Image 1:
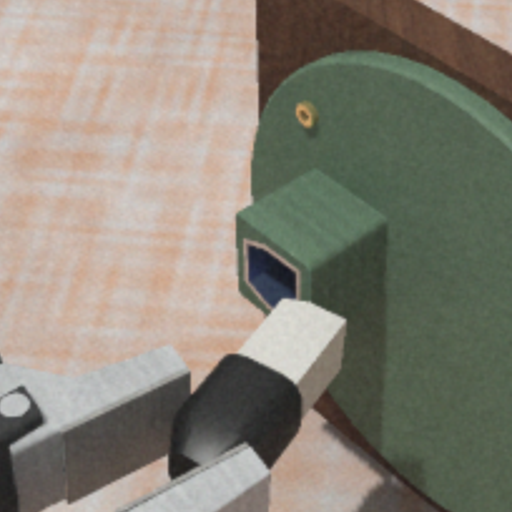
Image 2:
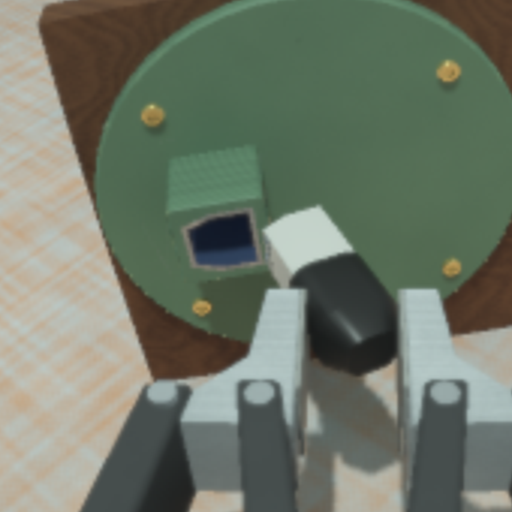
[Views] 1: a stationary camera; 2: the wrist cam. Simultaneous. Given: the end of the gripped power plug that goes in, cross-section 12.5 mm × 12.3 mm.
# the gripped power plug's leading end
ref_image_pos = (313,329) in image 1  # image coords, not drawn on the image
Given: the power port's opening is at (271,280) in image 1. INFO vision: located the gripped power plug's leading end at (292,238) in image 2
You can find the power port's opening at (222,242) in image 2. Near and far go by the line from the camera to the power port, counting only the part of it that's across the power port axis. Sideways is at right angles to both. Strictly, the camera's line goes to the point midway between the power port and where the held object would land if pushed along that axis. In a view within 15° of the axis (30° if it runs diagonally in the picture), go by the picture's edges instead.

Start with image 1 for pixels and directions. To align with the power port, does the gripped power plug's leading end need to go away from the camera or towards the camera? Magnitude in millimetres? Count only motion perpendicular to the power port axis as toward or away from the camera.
Away, 9.4 mm
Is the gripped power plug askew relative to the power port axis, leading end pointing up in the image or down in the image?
Up
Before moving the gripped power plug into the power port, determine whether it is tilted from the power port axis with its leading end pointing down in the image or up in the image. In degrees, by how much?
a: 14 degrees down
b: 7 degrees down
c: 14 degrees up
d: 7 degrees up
c
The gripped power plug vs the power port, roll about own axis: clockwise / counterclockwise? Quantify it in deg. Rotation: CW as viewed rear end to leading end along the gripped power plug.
Clockwise, 5 degrees
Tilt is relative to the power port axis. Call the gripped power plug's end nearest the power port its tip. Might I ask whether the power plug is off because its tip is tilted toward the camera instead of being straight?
No
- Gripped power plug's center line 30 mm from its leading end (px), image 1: (218,448)
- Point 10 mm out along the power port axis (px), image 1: (228,307)
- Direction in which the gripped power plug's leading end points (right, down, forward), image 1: [0.46, -0.54, 0.70]
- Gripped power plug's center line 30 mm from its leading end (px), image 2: (356,329)
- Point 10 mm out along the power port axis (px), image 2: (224,273)
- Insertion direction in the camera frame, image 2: [-0.14, -0.68, 0.71]
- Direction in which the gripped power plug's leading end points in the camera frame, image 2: [-0.43, -0.61, 0.66]
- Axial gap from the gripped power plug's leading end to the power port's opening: 3.2 mm
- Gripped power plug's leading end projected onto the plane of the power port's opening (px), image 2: (290,228)
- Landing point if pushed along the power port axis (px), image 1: (326,320)
